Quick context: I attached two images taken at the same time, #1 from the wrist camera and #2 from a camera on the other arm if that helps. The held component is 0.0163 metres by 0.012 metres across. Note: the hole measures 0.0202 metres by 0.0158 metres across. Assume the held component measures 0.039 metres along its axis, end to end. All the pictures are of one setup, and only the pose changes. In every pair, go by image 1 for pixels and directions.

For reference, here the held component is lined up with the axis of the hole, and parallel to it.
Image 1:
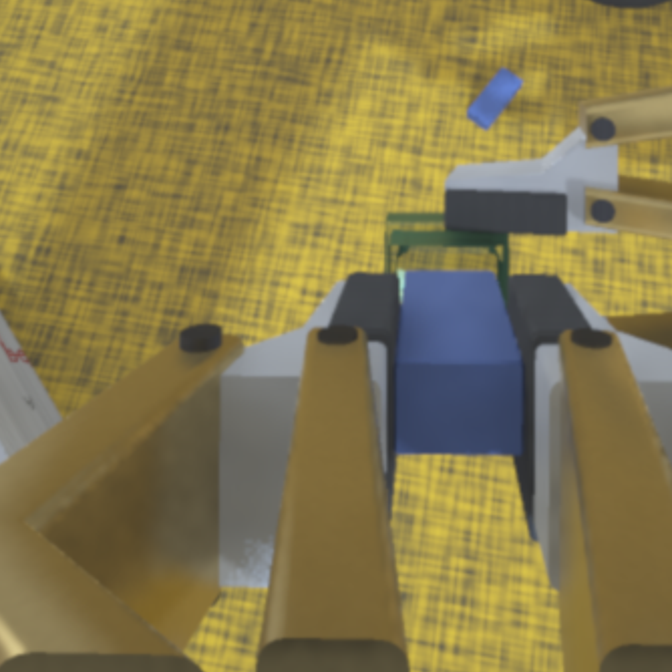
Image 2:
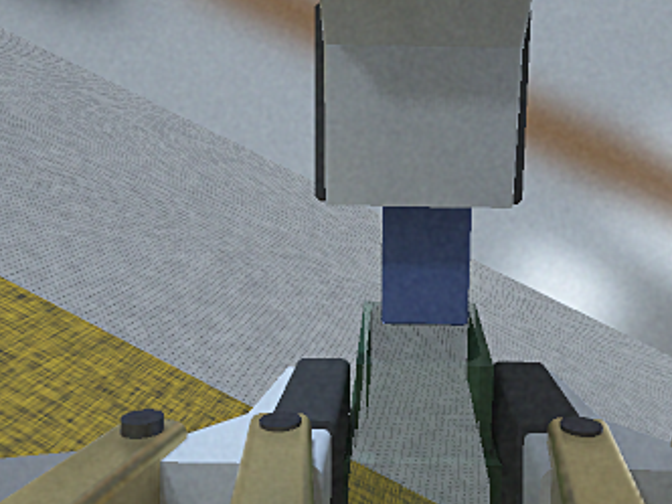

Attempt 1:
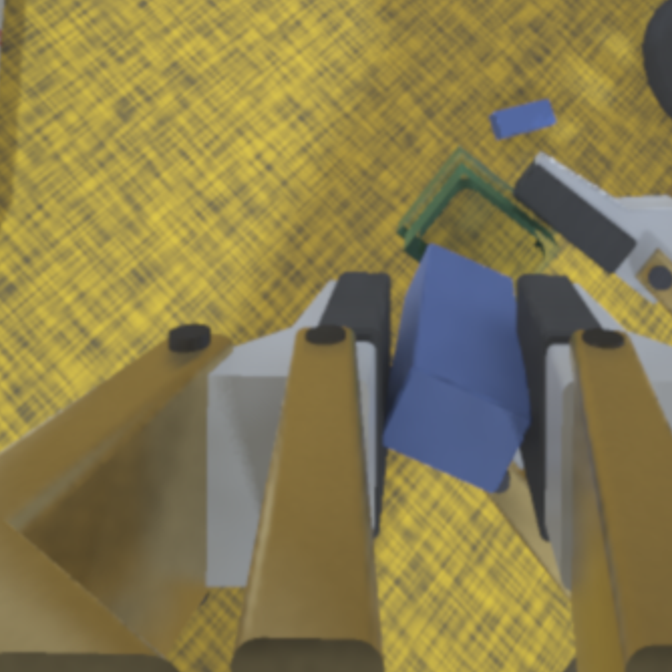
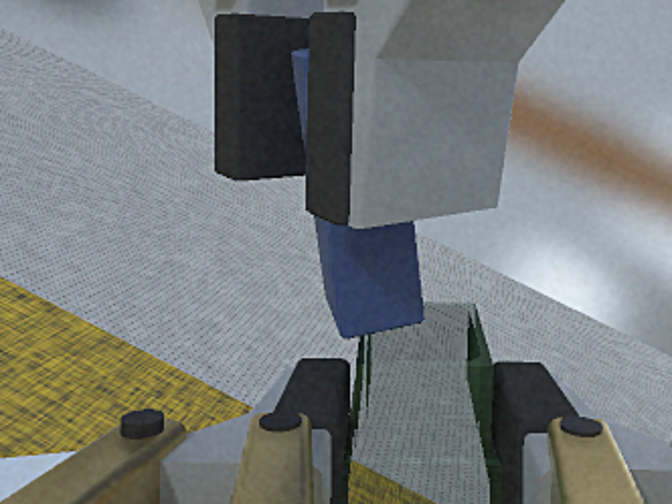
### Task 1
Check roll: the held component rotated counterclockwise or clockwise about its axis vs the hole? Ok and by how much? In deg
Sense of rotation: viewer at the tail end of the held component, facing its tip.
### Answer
14 deg counterclockwise
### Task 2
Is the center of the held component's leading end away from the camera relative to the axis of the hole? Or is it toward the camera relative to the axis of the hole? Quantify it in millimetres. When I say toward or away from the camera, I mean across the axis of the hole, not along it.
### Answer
5.3 mm away
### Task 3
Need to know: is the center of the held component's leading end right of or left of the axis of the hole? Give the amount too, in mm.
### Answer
5.2 mm left
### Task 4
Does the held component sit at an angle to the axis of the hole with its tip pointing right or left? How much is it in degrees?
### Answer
3 deg right
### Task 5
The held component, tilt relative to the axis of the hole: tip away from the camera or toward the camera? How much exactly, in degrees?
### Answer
7 deg toward
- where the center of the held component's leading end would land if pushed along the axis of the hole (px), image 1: (458,282)
